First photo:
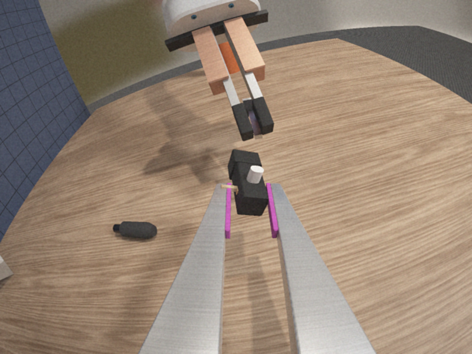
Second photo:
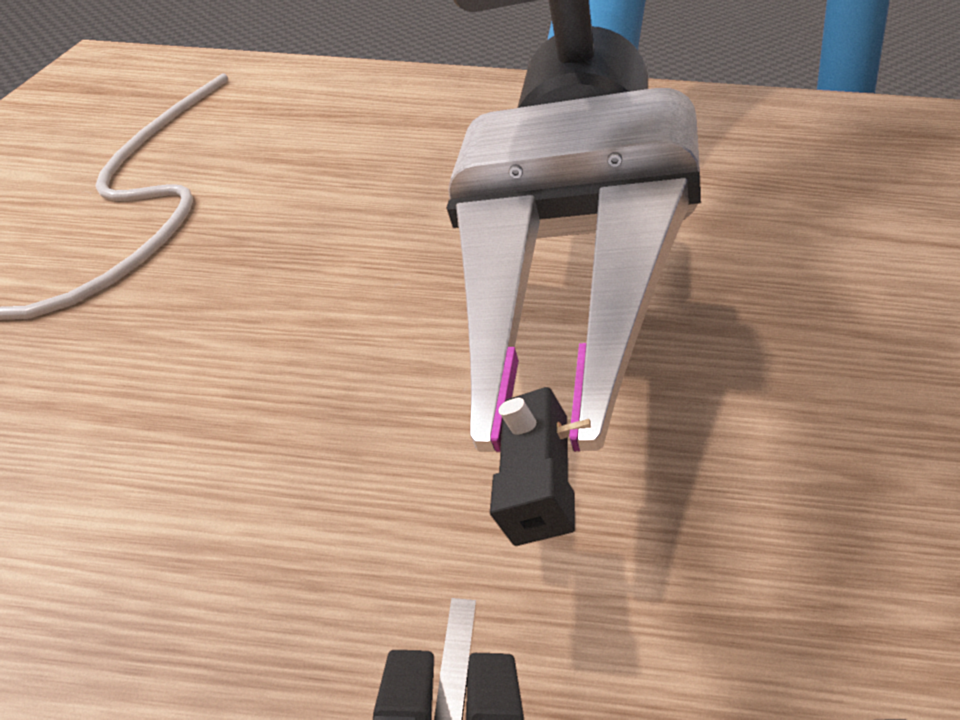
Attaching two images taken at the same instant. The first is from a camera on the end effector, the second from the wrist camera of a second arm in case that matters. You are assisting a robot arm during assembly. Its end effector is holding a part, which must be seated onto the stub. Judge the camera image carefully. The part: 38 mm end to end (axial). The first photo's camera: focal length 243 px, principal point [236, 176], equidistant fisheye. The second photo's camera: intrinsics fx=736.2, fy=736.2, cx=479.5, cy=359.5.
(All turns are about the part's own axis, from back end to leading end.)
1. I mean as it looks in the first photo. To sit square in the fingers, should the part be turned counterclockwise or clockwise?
Counterclockwise

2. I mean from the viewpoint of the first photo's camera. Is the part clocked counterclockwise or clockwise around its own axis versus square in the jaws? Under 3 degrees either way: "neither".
Clockwise
